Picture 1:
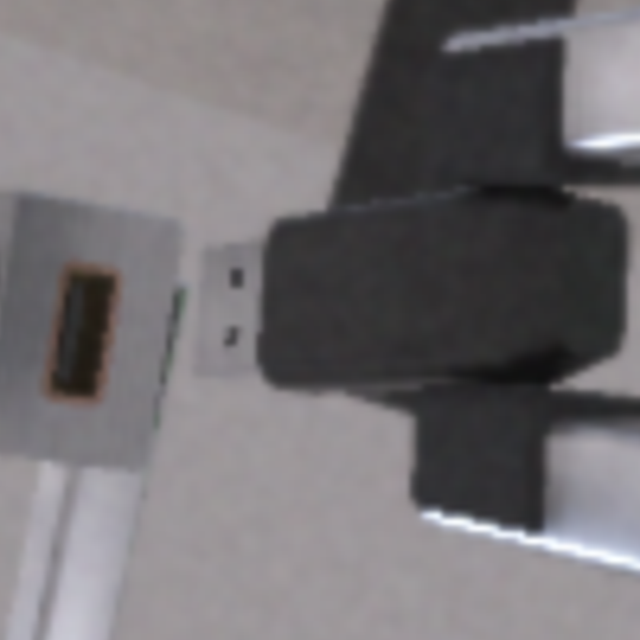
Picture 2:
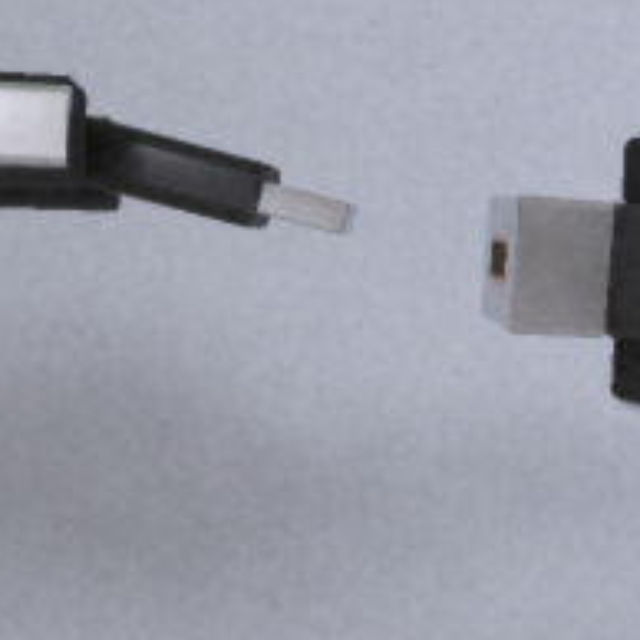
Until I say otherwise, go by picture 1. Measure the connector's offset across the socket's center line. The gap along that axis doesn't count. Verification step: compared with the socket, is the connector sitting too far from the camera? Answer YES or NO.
YES
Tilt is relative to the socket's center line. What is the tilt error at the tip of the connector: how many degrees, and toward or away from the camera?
11.3° toward the camera
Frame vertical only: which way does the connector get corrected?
Toward the bottom
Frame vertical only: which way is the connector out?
Toward the top
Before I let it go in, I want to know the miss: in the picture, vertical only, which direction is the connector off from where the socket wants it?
Up
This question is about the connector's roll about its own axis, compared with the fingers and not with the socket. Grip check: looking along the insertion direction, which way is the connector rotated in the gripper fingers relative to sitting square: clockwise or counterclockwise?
Clockwise
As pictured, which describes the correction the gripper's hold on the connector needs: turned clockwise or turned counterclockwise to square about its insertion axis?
It needs to be turned counterclockwise.
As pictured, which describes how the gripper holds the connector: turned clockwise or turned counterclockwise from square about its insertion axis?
It's held turned clockwise from square.
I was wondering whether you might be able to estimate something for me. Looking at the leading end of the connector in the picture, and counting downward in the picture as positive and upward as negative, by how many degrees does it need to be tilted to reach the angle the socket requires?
-7.9°
